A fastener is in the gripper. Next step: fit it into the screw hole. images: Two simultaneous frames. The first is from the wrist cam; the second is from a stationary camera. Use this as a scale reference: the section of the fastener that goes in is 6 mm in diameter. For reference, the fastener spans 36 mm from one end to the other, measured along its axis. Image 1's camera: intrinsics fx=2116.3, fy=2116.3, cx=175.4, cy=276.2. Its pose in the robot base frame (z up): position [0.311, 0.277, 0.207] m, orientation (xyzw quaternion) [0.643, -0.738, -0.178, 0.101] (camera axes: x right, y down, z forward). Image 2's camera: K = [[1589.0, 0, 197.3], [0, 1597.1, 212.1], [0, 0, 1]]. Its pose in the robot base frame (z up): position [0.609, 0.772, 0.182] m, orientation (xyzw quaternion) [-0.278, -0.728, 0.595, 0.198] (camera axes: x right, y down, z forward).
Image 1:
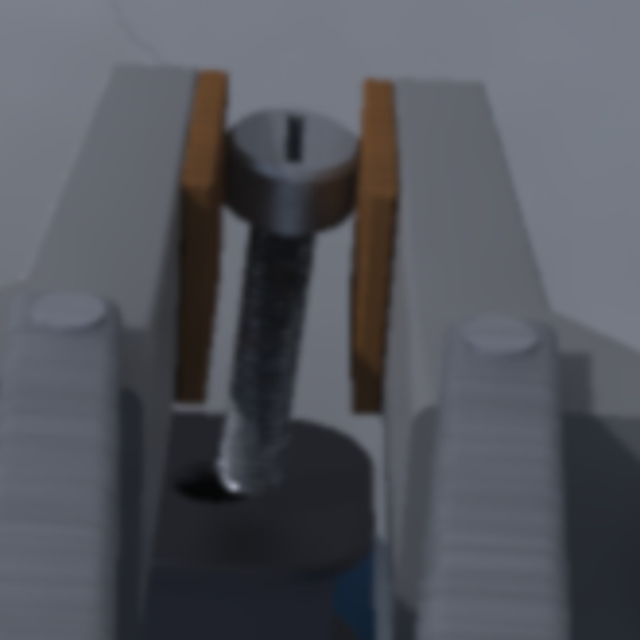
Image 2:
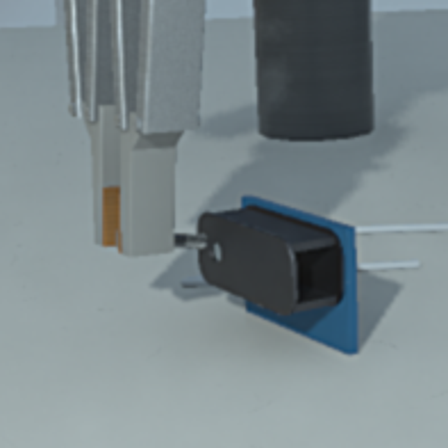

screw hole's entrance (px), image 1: [213, 482]
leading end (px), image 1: [250, 475]
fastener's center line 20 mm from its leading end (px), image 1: [274, 295]
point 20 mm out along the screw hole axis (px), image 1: [222, 287]
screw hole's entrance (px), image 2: [215, 252]
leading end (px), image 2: [203, 241]
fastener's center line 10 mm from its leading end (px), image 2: [180, 240]
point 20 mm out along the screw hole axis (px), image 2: [170, 260]
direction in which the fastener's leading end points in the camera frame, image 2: [0.90, 0.04, 0.44]
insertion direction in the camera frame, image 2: [0.87, -0.14, 0.47]
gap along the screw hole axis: 3.3 mm
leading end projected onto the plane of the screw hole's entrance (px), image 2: [210, 240]
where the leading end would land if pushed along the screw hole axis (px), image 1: [248, 506]
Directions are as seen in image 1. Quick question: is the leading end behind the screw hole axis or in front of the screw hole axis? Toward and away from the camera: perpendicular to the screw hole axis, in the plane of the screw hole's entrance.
in front
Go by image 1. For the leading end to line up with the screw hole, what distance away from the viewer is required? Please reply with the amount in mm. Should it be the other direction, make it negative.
4.3
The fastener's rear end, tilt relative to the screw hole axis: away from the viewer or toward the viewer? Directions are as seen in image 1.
toward
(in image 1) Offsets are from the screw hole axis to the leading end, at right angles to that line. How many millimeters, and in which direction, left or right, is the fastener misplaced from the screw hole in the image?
3.4 mm, right
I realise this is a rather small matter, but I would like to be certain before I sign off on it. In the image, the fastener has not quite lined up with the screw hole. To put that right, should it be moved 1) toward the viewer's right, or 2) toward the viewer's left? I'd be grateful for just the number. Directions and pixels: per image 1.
2
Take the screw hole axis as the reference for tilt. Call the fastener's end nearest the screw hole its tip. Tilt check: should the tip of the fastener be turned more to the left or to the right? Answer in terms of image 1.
right
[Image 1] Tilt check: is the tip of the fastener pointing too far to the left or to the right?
left
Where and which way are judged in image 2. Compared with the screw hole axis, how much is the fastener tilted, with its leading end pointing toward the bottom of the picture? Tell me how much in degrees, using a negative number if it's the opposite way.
11
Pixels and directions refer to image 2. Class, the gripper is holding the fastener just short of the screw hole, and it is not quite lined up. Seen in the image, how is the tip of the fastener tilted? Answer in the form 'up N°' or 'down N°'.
down 11°
